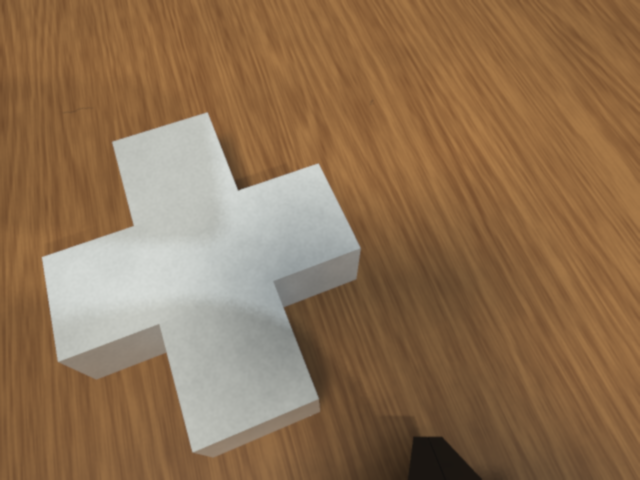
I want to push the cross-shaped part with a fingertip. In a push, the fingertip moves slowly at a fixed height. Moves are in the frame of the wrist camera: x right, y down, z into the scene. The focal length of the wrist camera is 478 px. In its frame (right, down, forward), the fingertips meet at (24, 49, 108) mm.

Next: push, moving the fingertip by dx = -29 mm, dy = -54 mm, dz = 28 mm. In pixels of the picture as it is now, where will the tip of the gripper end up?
(301, 222)

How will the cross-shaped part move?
It slides, and turns counterclockwise by about 20° (seen from above).
